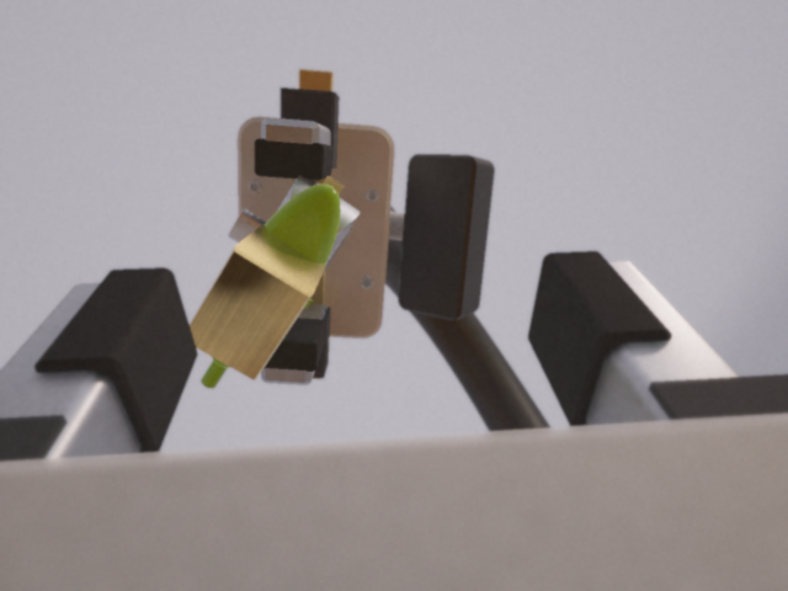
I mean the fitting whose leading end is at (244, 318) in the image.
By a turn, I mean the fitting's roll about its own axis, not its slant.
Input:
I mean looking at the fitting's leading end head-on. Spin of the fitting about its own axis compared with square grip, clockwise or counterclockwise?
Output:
Clockwise
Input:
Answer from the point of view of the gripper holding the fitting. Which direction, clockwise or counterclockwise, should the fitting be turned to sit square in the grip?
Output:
Clockwise
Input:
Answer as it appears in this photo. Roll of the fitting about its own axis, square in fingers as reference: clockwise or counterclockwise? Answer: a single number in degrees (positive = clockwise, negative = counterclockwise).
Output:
30.1
